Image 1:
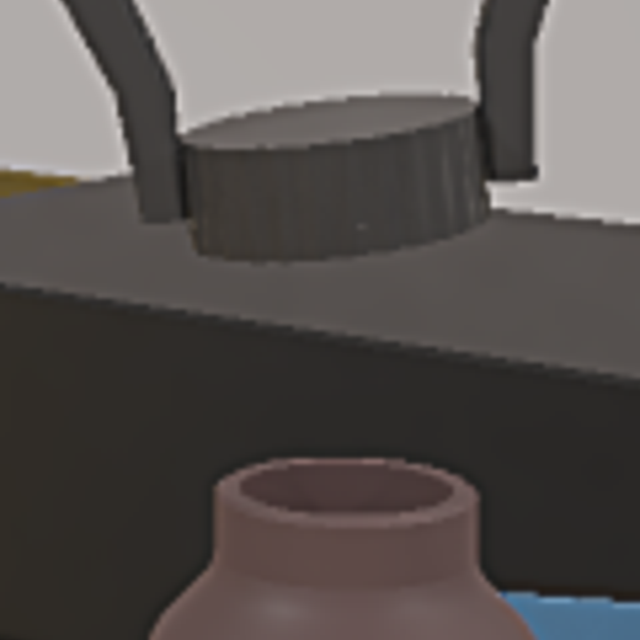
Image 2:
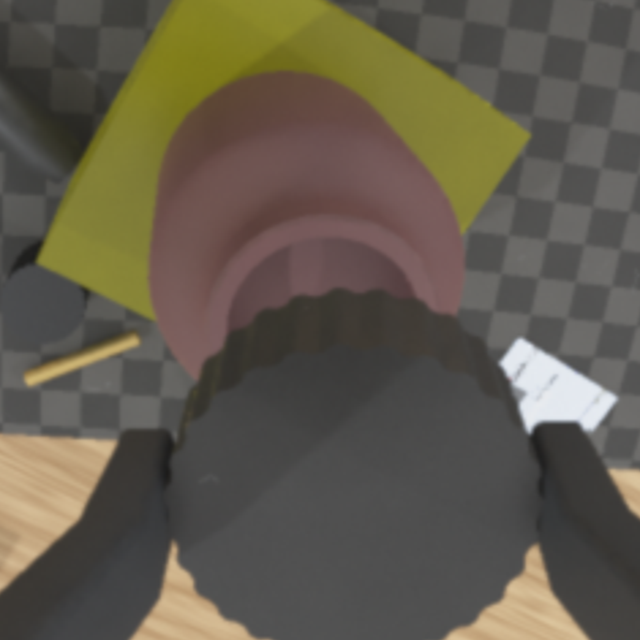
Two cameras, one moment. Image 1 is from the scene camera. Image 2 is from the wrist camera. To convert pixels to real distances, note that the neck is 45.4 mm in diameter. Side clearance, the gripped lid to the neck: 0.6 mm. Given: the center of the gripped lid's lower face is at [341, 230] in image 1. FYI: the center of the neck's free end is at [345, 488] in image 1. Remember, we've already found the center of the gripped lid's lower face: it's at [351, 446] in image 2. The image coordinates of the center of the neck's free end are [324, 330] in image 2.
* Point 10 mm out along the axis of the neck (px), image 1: [346, 431]
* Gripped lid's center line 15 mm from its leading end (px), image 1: [331, 144]
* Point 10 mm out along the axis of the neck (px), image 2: [331, 351]
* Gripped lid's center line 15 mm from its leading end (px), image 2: [353, 501]
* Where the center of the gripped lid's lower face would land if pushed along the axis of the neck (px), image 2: [318, 328]
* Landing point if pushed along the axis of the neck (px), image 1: [338, 487]
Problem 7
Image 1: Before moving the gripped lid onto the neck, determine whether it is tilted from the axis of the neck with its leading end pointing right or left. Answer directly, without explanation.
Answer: Right
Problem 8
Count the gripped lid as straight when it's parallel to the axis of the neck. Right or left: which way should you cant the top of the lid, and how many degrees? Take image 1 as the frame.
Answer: Right, 7 degrees
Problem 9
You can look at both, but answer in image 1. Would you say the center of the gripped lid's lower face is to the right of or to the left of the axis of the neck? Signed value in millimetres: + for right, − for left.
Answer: -1.3
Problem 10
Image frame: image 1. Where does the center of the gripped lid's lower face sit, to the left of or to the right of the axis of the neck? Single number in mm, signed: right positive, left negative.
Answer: -1.3
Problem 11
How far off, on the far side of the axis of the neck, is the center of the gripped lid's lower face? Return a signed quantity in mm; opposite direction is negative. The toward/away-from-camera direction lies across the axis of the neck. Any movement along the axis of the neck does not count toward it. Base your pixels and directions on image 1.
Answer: 0.3
